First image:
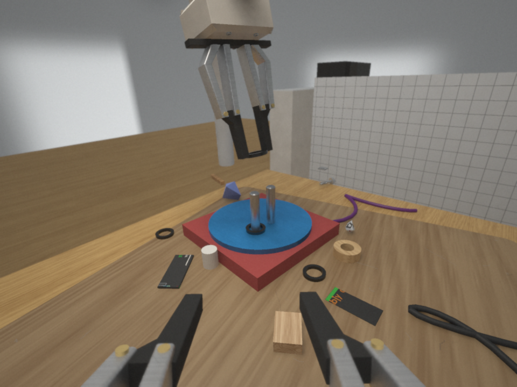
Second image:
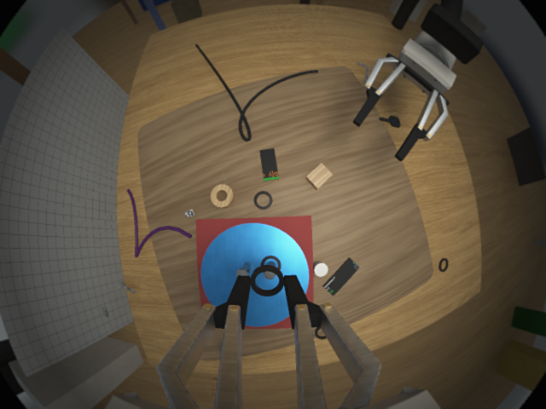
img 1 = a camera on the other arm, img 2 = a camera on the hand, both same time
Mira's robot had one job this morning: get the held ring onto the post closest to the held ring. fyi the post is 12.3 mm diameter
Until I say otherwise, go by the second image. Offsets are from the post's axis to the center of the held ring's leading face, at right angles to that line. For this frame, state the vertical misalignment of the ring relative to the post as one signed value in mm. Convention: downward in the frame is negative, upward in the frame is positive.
+6 mm
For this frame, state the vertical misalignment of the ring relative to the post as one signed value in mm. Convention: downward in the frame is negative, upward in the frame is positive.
+6 mm
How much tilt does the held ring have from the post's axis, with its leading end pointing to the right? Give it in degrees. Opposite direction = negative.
-3
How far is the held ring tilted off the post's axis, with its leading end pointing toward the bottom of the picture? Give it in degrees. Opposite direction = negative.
-13
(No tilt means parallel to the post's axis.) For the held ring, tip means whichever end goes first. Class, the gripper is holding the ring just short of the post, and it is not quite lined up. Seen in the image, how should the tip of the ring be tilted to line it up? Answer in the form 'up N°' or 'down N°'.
down 13°
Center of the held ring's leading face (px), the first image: [256, 155]
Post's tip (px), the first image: [254, 192]
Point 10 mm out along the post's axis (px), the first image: [254, 185]
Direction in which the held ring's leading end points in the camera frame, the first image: [0.21, 0.94, 0.26]
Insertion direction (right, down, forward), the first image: [0.02, 0.92, 0.40]
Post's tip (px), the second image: [269, 274]
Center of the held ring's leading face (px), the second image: [267, 279]
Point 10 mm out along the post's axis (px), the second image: [269, 276]
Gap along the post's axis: 48 mm
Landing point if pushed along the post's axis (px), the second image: [269, 268]
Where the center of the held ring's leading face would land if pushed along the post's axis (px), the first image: [257, 193]
